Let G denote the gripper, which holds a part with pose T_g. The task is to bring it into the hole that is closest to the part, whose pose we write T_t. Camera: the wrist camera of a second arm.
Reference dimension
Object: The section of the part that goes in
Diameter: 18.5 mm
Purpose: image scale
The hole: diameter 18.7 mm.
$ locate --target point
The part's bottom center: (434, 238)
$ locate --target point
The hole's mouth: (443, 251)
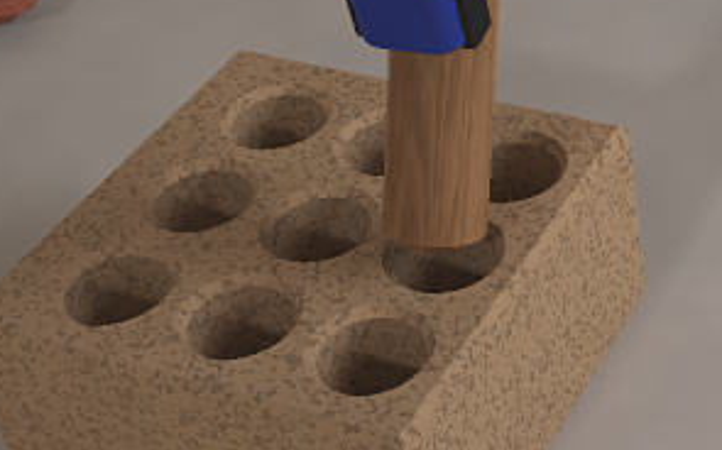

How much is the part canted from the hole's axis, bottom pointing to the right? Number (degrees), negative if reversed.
-12.9

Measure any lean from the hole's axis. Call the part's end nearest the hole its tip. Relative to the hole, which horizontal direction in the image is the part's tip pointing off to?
Left

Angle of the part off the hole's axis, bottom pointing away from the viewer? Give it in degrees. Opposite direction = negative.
-18.3

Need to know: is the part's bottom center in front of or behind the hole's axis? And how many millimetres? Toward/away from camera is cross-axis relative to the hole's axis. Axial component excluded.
Behind, 0.5 mm

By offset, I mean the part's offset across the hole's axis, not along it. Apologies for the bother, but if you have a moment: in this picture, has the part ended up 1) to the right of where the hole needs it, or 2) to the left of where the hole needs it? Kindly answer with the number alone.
2

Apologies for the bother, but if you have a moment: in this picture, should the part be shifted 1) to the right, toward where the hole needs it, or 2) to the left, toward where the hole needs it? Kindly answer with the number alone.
1

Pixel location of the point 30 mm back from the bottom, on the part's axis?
(441, 76)

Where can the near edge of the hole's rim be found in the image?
(450, 285)

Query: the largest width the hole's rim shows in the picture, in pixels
106 px

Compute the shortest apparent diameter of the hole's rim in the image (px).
67 px

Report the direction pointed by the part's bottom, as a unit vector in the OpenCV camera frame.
[-0.10, 0.95, 0.30]

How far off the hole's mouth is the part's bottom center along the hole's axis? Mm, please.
2.9 mm

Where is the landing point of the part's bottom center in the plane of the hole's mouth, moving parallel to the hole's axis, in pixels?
(436, 251)
